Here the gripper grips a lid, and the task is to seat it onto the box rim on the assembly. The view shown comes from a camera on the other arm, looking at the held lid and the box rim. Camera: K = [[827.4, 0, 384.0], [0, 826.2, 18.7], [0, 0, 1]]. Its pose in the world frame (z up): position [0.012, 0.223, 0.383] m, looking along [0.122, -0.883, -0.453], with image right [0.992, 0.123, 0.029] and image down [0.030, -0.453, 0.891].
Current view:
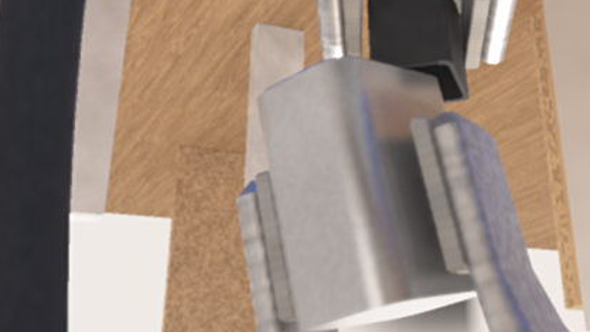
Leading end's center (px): (350, 88)
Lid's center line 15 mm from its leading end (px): (376, 202)
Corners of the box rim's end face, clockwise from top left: (367, 69), (451, 59), (470, 100), (397, 108)
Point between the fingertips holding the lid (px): (363, 153)
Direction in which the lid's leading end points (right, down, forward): [-0.23, -0.89, 0.39]
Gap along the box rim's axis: 0.22 cm
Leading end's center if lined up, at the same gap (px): (423, 101)
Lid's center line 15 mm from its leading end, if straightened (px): (354, 205)
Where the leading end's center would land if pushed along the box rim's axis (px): (349, 72)
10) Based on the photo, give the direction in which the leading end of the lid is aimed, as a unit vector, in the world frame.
[-0.20, 0.03, -0.98]
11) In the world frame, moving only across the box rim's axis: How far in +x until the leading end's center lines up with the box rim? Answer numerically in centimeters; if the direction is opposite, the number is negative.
1.05
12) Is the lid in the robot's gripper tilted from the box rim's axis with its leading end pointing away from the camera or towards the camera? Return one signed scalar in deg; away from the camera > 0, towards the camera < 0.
0
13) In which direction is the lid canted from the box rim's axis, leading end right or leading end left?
Left
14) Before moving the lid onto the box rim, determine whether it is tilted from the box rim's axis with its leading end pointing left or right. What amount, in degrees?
10° left
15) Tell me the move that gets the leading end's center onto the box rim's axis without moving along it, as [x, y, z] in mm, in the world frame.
[10.5, -5.6, -0.7]
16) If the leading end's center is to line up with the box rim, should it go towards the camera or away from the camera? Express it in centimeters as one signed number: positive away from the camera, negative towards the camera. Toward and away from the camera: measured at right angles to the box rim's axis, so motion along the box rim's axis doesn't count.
0.71
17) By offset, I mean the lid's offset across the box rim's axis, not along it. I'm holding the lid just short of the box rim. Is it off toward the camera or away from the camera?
It's off toward the camera.
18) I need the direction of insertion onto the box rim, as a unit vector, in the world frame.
[-0.03, 0.07, -1.00]
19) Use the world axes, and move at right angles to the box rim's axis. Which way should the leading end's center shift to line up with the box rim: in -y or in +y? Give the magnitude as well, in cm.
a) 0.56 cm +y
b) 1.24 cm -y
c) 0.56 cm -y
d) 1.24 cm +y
c
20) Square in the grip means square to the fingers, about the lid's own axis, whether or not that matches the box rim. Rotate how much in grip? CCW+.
-13°
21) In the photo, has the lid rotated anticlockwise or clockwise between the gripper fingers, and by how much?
It has rotated 13° anticlockwise between the fingers.
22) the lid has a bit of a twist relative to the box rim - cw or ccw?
ccw
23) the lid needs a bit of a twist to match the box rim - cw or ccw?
cw
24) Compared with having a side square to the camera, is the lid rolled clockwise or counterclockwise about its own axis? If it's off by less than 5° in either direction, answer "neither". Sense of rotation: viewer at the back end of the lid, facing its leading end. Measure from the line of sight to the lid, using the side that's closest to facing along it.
Counterclockwise
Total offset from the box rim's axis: 1.20 cm
